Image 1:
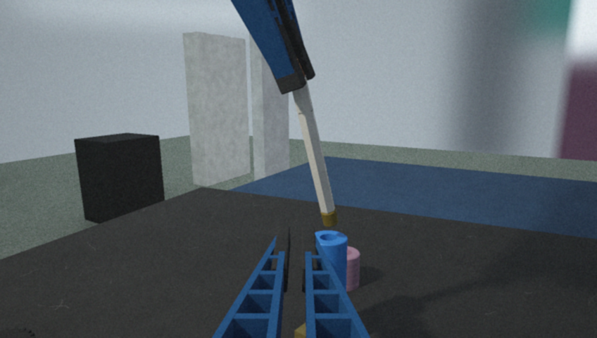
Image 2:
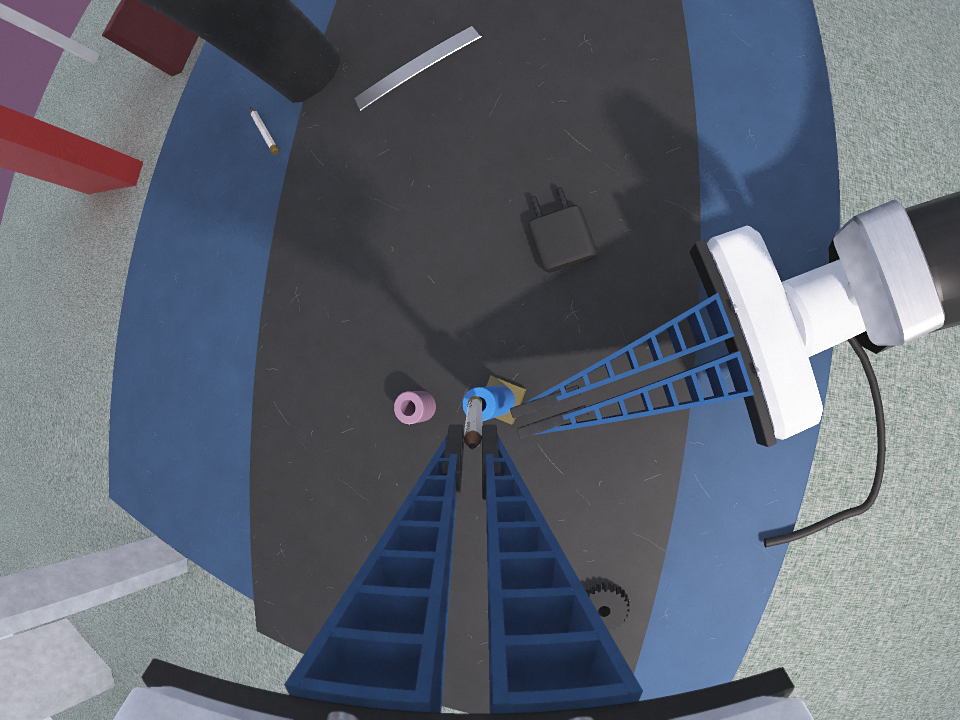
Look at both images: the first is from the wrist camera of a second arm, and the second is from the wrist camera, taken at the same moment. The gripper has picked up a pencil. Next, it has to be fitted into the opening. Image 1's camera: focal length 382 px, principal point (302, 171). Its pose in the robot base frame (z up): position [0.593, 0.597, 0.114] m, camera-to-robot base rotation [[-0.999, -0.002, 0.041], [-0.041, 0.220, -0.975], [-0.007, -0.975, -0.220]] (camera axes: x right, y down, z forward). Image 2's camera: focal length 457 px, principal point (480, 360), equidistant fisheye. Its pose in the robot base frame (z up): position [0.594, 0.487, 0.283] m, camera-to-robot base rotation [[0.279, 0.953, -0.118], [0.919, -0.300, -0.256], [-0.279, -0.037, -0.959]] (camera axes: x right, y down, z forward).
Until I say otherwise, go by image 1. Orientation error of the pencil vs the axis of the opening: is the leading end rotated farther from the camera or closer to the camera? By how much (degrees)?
14° farther
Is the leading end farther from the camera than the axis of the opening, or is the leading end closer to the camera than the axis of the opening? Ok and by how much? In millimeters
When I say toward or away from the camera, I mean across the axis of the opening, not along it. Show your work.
Image 1: leading end at (331, 223), opening at (328, 237)
Image 2: leading end at (474, 402), opening at (478, 404)
Let g be the gap along the axis, d the offset away from image 1's camera, and s the offset to the right in image 1
s ≈ 1.4 mm
In image 1 it looks 6.7 mm out along the axis: 0.92 g + 0.38 d = 6.7
In image 2 it looks 1.8 mm out along the axis: 0.29 g + 0.96 d + 0.05 s = 1.8
Solving: g = 7.5 mm, d = -0.5 mm
=> 0.5 mm closer
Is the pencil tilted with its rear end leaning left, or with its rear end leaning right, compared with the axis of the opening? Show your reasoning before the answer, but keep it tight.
Leading end at (331, 223)
50 mm back along its center line: (310, 132)
If it were straight, that would be at (332, 124)
The difference has a component of 21.4 px left
At about 2.16 px/mm, that's 21.4 / 2.16 = 9.9 mm
Its rear end leans asin(9.9 / 50) = 11° that way, so its leading end points right
=> Left
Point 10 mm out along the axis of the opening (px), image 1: (328, 218)
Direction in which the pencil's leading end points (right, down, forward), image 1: [0.22, 0.88, 0.42]
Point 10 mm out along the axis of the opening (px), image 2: (473, 405)
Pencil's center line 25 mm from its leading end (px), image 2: (474, 412)
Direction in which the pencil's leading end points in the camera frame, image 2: [0.00, -0.09, 1.00]
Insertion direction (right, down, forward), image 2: [0.28, 0.04, 0.96]
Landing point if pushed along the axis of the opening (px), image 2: (478, 401)
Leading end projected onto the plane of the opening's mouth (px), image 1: (331, 237)
